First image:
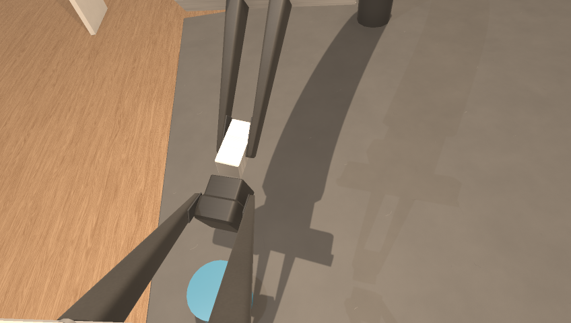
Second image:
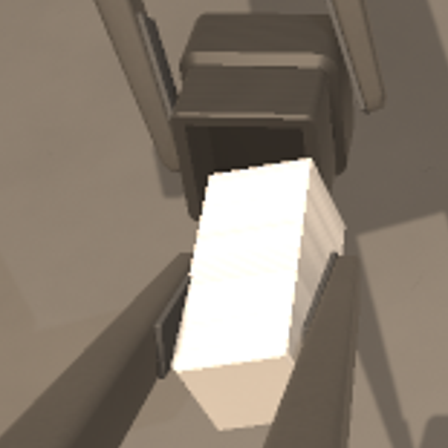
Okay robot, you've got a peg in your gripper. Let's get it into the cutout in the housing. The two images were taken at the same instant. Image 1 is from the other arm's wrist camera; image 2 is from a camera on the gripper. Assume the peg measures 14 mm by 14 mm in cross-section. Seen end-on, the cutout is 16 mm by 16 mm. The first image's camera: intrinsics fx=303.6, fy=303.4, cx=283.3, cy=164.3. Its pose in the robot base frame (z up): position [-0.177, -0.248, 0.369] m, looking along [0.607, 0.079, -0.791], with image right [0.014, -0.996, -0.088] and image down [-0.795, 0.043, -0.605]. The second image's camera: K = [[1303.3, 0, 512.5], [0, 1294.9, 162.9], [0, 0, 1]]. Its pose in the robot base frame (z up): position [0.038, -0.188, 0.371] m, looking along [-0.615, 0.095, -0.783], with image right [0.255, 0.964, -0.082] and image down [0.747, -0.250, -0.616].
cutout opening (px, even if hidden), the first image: x=233, y=183
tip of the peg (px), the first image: x=228, y=170
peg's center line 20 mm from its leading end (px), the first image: x=239, y=142
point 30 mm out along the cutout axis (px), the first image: x=248, y=137
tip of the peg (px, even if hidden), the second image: x=279, y=198
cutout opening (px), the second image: x=250, y=171
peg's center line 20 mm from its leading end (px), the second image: x=261, y=317
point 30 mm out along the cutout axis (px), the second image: x=207, y=327
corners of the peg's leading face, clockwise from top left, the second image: x=215, y=174, x=309, y=158, x=340, y=221, x=251, y=236
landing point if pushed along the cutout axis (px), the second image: x=287, y=166
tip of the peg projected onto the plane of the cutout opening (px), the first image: x=224, y=181

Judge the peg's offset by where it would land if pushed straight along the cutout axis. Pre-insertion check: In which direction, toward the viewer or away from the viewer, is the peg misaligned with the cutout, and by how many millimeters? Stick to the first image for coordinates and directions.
Away from the viewer, 1.5 mm

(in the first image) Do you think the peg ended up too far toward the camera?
No

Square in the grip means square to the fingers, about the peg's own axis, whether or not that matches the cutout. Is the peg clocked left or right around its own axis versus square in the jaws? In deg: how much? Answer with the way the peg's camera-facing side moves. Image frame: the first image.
13 degrees right

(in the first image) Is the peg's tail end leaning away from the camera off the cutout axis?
yes

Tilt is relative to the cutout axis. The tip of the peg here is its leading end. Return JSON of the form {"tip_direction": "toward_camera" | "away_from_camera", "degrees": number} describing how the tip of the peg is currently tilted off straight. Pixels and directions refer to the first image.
{"tip_direction": "toward_camera", "degrees": 8}

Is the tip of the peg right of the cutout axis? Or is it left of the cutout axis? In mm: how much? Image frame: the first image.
5.2 mm left

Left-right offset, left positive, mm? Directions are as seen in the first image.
5.2 mm

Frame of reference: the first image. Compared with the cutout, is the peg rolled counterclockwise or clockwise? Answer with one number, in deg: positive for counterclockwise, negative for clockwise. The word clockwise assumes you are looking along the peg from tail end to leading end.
13

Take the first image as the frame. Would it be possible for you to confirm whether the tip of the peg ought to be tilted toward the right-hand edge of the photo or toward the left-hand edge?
It ought to be tilted toward the right-hand edge.

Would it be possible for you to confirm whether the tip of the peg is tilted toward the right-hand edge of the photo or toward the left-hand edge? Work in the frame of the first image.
It is tilted toward the left-hand edge.

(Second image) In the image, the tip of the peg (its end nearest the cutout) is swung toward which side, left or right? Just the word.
left
